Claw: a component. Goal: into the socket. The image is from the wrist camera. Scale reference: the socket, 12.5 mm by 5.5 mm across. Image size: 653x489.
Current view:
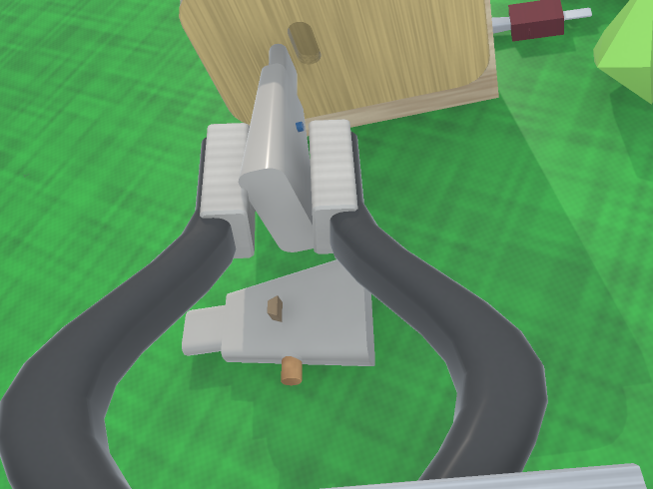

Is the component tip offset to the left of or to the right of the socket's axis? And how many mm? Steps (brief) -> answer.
Leading end at [283, 61], socket at [304, 43]
Gap along the axis ≈ 0.2 mm
Pushed straight in, it lands at [283, 60]
Its miss has a component of 21.1 px to the left
Scale that way ≈ 4.45 px/mm
Offset = 21.1 / 4.45 = 4.7 mm
Answer: Left, 4.7 mm

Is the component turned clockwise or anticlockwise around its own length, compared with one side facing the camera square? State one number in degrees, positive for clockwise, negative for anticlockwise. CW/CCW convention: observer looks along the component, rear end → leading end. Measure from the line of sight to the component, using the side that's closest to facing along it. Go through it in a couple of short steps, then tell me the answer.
Across its leading end, its midline runs from [275, 63] to [291, 59]
Square to the camera, that would run from [275, 60] to [291, 61]
So it's rolled about 20° anticlockwise
Answer: -20

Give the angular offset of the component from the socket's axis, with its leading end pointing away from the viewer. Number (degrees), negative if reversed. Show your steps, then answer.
If it were straight, the component would be seen about 41° from end-on
It's seen about 40° from end-on
Its rear end leans 41 - 40 = 1° toward the viewer, so its leading end points away from the viewer
Answer: 1

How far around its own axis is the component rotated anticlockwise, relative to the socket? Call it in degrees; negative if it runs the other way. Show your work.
Across its leading end, its midline runs from [275, 63] to [291, 59]
Matched to the socket, that would run from [275, 62] to [291, 59]
So it's rolled about 1° anticlockwise
Answer: 1

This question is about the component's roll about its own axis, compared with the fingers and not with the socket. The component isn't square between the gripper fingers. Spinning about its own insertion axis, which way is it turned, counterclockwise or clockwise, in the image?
counterclockwise

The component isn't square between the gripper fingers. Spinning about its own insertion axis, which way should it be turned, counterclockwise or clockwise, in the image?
clockwise

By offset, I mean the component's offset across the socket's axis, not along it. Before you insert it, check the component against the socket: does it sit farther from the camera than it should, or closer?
Farther

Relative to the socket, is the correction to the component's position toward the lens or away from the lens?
Toward the lens
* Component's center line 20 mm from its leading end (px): [282, 123]
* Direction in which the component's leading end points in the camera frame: [-0.08, -0.75, 0.65]
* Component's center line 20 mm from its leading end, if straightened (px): [282, 125]
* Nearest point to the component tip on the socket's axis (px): [304, 44]
